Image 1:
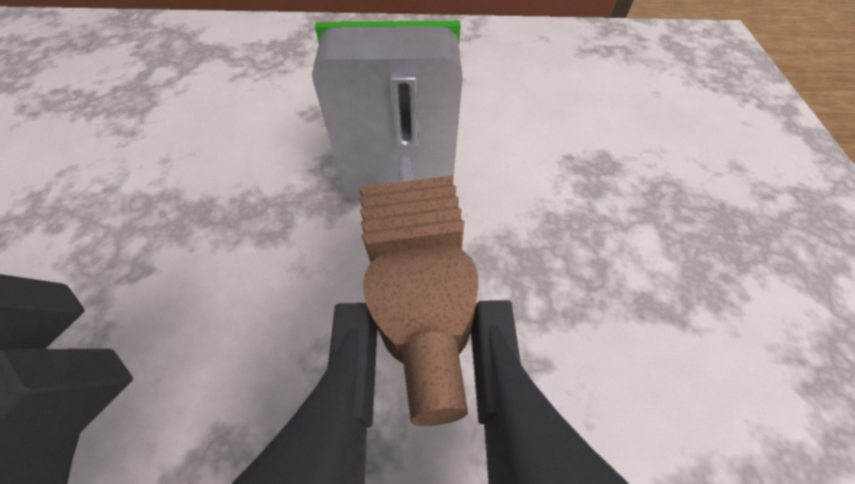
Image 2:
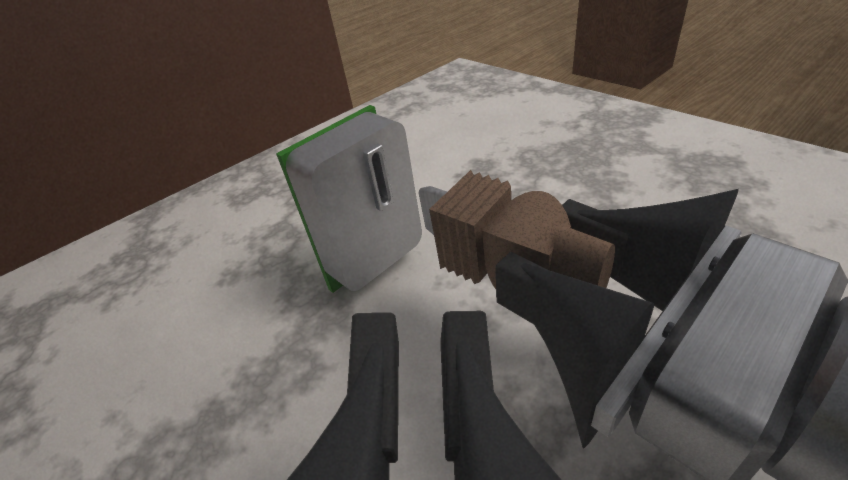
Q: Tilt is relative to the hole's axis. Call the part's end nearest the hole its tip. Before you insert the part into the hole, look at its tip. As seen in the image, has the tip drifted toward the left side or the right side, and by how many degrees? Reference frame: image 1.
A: The left side, 7 degrees
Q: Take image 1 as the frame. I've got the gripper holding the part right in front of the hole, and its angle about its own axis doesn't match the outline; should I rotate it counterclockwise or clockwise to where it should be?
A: Rotate it 2° clockwise.
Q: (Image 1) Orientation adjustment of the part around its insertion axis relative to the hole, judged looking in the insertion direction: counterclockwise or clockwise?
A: clockwise
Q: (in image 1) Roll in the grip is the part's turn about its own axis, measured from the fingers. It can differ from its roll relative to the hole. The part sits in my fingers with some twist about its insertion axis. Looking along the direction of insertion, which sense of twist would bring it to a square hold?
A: Clockwise
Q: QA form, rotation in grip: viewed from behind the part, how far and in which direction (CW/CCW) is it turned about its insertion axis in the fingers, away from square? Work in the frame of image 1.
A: 2° CCW
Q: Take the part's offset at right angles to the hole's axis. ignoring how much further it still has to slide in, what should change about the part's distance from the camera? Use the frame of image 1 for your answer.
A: make it closer
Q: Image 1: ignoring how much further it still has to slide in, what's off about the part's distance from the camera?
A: it's too far
